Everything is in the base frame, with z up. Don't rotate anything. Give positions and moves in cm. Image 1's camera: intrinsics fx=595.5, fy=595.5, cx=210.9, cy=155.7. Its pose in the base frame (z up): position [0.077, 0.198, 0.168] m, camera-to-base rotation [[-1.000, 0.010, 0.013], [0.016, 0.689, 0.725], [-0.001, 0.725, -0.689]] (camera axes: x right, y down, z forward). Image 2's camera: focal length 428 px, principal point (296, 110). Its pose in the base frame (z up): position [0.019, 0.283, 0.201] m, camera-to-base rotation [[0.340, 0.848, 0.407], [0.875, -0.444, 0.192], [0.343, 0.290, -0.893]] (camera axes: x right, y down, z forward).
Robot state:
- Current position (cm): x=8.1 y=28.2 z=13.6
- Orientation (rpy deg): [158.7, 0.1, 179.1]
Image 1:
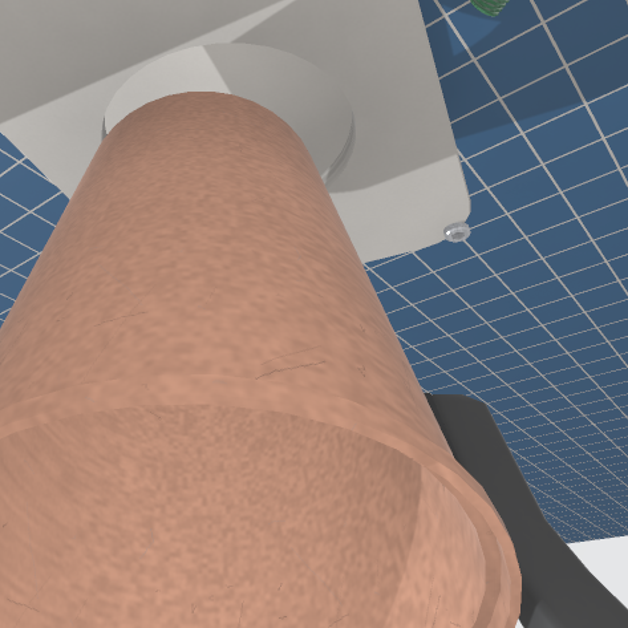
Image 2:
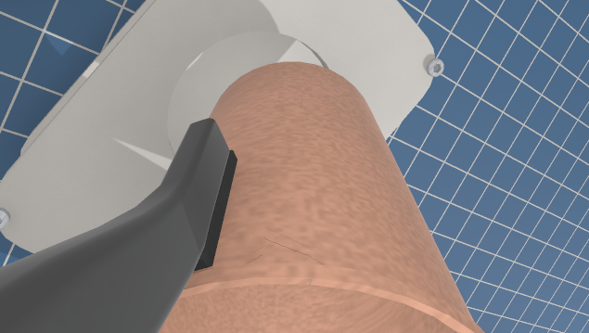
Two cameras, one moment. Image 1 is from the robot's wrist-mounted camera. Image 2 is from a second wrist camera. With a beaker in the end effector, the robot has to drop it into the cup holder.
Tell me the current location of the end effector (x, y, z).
x=8.1 y=28.2 z=13.6
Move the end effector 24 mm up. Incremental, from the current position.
x=0.0 y=0.0 z=2.4
